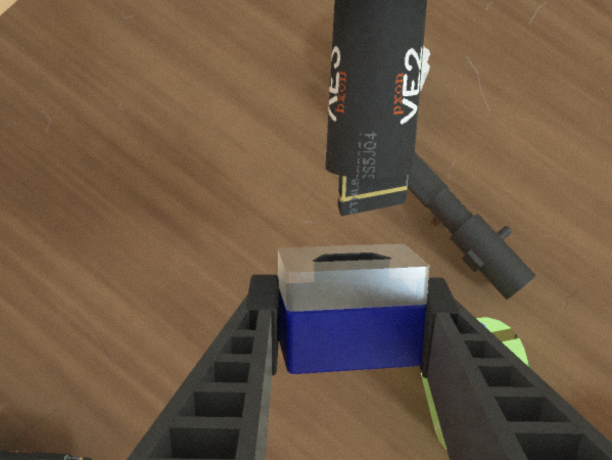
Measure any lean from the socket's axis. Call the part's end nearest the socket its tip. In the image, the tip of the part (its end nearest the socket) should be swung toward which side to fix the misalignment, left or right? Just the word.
right
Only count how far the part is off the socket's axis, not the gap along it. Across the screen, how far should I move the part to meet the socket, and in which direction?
3 mm to the left
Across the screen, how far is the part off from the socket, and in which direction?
3 mm to the right
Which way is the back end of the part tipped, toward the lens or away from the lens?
Toward the lens
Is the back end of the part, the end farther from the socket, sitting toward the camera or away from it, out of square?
Toward the camera
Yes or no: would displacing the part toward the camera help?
No
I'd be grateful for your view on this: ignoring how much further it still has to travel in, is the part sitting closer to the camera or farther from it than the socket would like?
closer
